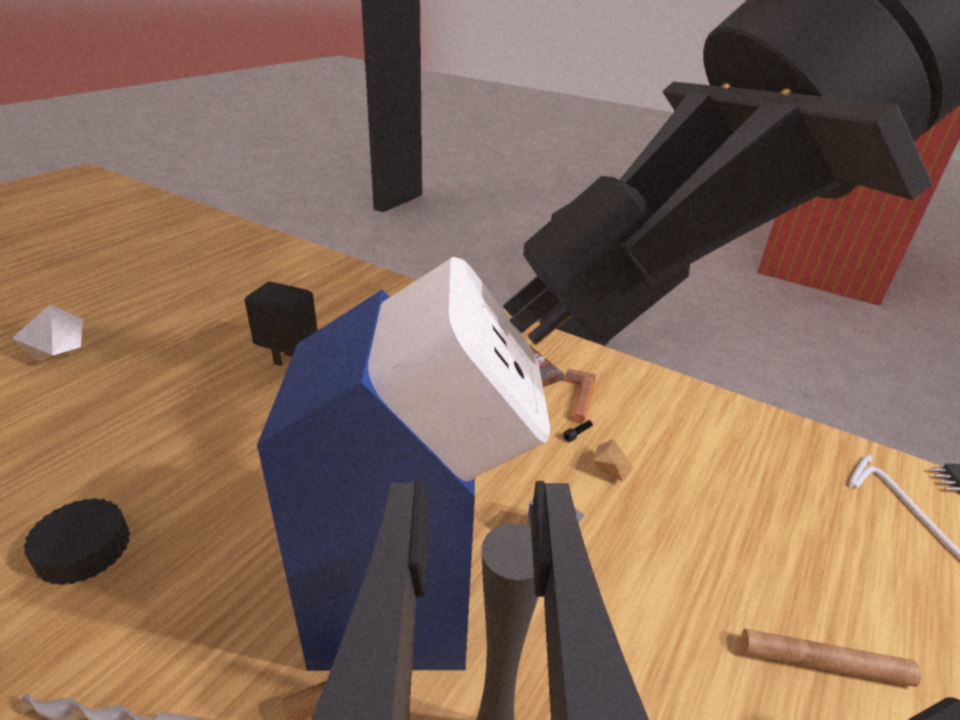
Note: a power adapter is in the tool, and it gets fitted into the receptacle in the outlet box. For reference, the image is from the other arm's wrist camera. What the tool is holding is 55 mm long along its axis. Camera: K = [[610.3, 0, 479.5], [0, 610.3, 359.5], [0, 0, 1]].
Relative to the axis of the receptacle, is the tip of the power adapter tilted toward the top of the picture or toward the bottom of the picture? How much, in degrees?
down, 10°

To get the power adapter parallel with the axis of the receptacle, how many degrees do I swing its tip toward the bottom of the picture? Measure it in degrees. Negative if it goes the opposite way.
-10

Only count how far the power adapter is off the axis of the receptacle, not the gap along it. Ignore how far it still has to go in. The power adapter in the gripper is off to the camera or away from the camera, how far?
Away from the camera, 17.6 mm.

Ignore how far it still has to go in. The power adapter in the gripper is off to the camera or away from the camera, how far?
Away from the camera, 17.6 mm.

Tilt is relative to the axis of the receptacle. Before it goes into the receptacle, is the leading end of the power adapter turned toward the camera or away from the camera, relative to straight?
toward

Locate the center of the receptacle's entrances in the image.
(509, 357)

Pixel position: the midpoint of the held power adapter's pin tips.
(520, 329)

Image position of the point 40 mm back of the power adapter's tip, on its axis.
(613, 251)

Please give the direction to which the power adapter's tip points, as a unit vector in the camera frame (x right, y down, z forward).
[-0.75, 0.63, 0.20]

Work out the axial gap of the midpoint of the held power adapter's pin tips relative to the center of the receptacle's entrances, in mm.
3.8 mm

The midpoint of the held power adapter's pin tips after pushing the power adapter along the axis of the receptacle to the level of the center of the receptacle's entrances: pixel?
(511, 334)
